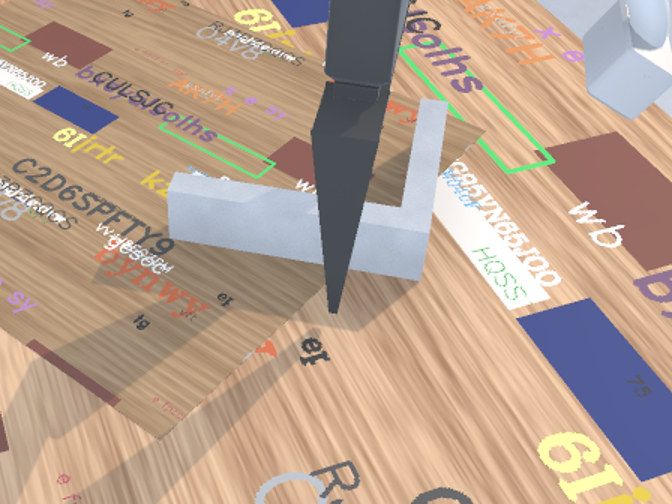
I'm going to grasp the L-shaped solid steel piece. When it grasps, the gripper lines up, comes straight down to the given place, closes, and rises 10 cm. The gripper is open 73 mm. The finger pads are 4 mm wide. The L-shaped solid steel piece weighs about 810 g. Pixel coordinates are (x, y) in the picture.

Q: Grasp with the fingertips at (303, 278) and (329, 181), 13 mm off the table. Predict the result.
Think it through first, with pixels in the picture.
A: Way in: clear.
The fingers overlap it by 18 mm from their tips.
Width at the pads: 14 mm
Once gripped, the pads press on it head-on.
Weight: about 810 g
Center of mass: (351, 203), 27 mm horizontally from the middle of where it's gripped
The pads can hold that.
Answer: It's held firmly, and lifts cleanly.
